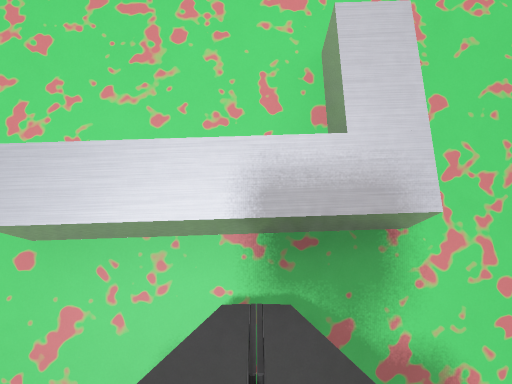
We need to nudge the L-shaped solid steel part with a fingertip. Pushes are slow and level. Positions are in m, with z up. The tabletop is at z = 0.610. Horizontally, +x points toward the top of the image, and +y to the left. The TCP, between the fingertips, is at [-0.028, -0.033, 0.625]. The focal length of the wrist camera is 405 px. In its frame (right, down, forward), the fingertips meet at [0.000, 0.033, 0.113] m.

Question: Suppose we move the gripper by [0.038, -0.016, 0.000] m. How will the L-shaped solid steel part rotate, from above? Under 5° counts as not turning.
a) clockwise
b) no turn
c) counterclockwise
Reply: c
